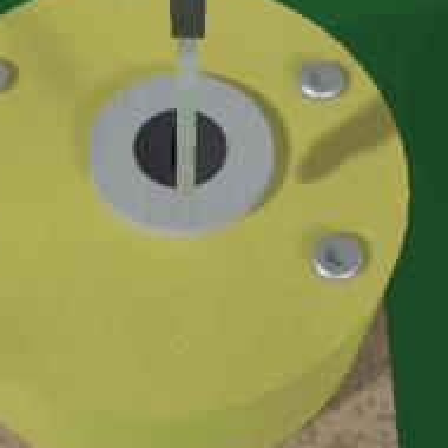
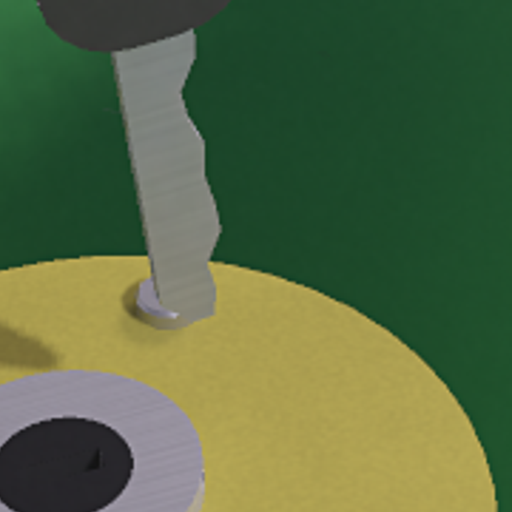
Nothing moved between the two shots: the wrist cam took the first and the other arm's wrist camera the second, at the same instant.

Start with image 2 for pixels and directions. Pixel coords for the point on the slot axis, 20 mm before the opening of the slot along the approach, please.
x=46, y=300
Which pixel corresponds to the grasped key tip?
x=199, y=311
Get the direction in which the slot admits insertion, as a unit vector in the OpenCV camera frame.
[0.02, 0.87, 0.50]
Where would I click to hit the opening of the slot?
x=61, y=468
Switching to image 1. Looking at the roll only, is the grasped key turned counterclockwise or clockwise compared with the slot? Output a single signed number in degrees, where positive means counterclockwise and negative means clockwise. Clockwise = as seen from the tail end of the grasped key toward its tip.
0.0
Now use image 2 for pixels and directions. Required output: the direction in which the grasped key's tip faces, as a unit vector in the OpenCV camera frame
[0.10, 0.85, 0.52]
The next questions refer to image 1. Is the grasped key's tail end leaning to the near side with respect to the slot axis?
No
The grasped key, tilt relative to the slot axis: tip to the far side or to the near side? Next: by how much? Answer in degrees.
5.1° to the near side
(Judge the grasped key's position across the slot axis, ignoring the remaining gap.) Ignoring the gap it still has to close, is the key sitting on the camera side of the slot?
Yes
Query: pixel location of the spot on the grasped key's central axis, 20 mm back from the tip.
x=186, y=79
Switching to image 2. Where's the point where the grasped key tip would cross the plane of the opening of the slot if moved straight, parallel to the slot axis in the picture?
x=206, y=425
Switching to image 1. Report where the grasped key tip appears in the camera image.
x=185, y=186
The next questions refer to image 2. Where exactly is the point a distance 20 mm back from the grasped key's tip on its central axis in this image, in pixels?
x=170, y=141
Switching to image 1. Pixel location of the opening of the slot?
x=180, y=147
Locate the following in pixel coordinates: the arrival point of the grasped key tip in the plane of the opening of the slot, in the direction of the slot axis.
x=184, y=237
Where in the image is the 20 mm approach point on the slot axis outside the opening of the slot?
x=181, y=63
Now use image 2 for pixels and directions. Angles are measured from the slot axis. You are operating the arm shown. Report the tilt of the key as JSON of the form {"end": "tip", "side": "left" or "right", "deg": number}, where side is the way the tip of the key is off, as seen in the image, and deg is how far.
{"end": "tip", "side": "right", "deg": 5.0}
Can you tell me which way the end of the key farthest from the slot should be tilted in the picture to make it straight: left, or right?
Right
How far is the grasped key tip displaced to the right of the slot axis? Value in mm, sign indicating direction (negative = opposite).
13.6
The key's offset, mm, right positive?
13.6 mm
